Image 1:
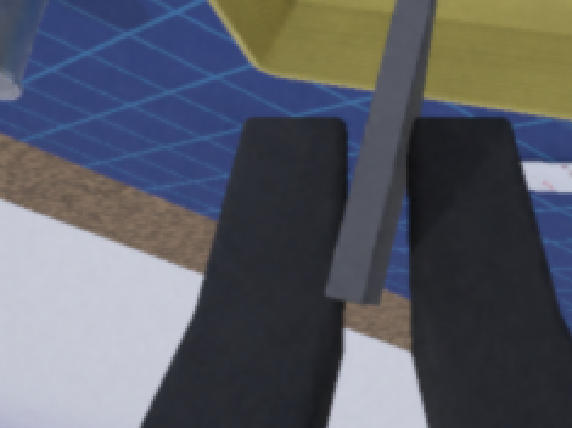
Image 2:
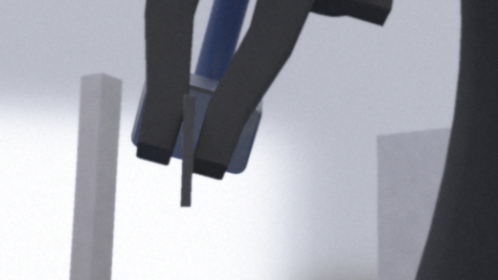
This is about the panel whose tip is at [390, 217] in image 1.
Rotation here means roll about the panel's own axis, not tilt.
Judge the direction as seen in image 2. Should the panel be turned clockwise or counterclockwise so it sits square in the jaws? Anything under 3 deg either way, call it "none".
Clockwise
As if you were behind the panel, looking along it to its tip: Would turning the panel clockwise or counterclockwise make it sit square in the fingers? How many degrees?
13 deg counterclockwise
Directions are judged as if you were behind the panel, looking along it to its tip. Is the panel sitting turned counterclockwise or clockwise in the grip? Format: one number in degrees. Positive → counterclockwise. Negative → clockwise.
-13
